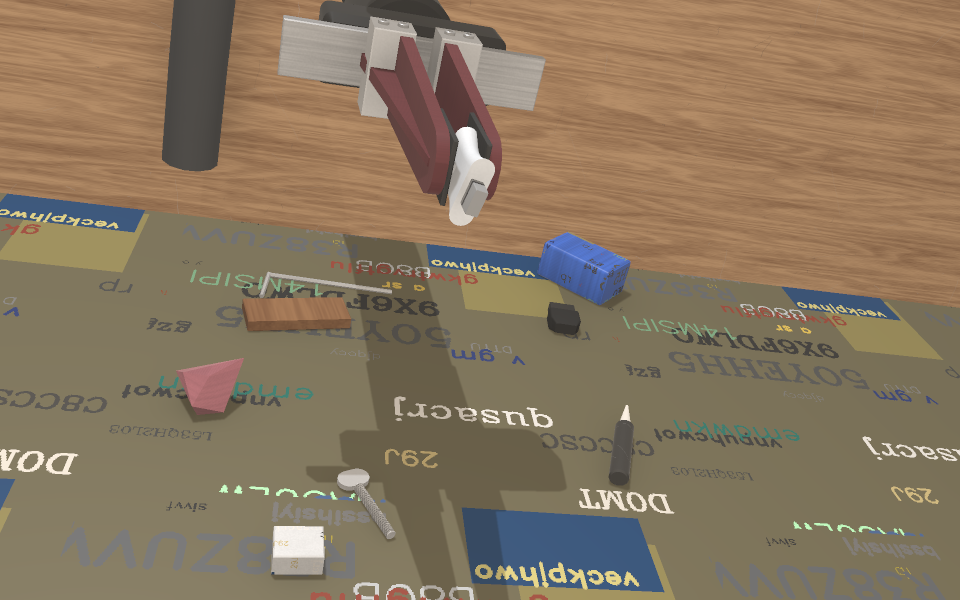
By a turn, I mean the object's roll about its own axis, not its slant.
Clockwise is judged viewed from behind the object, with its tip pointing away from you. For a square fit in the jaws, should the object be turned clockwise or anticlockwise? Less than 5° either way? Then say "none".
clockwise
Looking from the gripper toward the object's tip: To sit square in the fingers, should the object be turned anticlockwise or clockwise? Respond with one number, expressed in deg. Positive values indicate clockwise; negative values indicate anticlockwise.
+12
